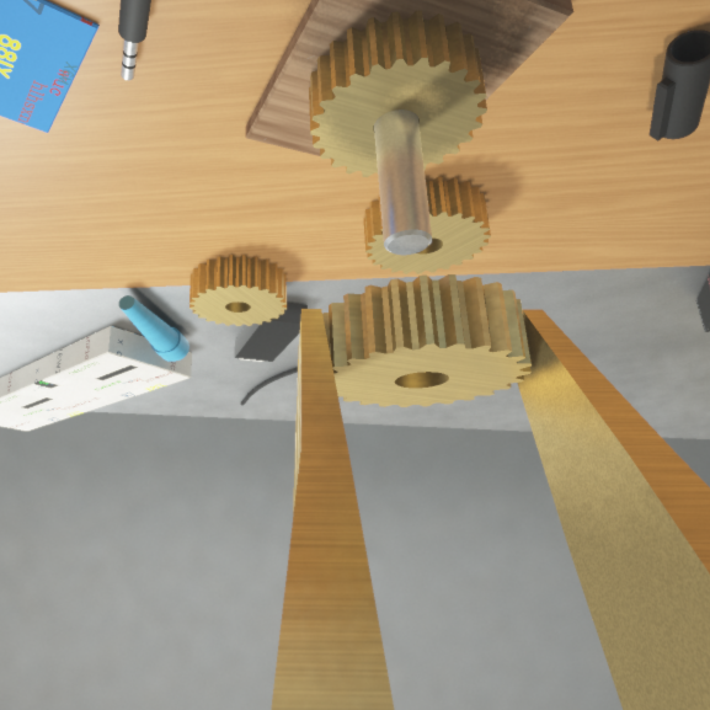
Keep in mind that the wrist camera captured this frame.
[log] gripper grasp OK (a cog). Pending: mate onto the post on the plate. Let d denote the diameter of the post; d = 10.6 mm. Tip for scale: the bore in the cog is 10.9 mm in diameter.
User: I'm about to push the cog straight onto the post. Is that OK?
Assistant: Yes. It's lined up and straight, so push it straight on.
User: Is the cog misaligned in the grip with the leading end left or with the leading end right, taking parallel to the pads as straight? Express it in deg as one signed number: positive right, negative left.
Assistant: 0
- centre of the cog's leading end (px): (415, 319)
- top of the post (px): (408, 245)
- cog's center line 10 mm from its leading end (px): (420, 363)
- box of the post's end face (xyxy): [387, 234, 428, 255]
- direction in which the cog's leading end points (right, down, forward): [0.01, -0.94, 0.35]
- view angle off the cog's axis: 67°
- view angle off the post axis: 61°
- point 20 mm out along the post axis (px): (416, 327)
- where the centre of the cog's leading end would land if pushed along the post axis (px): (408, 245)
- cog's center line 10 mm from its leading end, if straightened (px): (420, 363)
